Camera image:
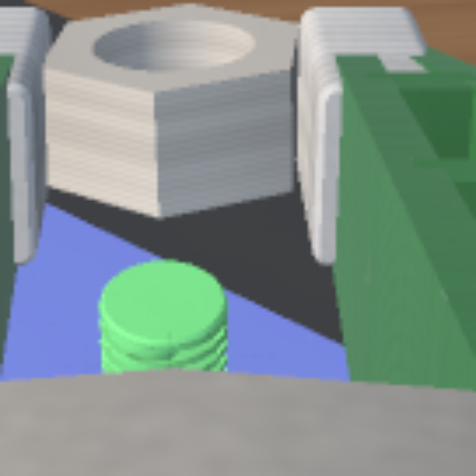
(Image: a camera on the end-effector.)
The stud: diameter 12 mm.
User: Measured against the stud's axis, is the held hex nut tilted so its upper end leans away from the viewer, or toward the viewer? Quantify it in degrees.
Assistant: Away, 13 deg
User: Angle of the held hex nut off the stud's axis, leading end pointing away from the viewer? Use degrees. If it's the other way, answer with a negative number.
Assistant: -13
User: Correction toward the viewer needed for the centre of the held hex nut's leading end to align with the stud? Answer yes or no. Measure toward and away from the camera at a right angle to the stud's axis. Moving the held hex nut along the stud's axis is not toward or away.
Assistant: No
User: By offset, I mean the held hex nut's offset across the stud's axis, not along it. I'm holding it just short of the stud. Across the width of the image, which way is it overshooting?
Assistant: To the right.
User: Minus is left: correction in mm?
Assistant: -1 mm
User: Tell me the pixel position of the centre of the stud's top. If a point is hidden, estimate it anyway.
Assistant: (163, 299)
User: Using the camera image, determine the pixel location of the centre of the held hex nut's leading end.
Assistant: (177, 163)
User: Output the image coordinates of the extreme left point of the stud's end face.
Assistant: (100, 299)
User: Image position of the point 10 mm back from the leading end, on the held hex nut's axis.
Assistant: (173, 46)
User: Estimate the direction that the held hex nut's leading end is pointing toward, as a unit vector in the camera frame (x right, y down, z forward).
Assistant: [0.03, 0.93, 0.36]
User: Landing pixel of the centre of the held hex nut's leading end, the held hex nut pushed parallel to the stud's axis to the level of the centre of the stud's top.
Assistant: (178, 335)
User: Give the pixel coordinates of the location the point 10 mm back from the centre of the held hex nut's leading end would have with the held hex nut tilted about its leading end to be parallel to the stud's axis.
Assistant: (177, 59)
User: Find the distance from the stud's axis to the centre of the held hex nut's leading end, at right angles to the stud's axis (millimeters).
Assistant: 5 mm
